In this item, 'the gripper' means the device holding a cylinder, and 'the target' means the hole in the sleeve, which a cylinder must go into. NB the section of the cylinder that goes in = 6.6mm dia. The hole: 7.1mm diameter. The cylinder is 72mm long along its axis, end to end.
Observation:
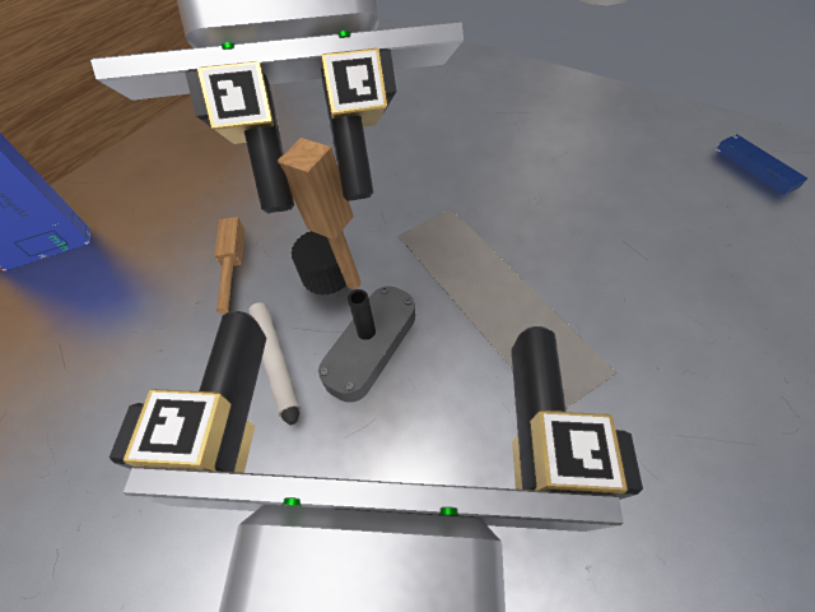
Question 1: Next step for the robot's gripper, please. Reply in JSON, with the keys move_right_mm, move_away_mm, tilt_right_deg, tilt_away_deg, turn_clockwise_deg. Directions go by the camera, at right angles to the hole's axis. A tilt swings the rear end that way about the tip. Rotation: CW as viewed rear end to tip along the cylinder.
{"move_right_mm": 0.1, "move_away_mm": 1.5, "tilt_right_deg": 4, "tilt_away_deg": 0, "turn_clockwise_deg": 0}
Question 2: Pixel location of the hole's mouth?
(357, 297)
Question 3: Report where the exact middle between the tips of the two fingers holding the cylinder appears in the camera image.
(319, 205)
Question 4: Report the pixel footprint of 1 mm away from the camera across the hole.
1.7
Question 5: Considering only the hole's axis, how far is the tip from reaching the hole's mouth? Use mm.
13 mm
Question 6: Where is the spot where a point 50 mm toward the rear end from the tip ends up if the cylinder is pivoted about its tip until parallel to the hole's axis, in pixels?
(333, 201)
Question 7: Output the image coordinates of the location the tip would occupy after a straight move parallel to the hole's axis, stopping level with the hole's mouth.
(358, 299)
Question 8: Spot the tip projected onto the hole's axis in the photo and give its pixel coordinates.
(353, 281)
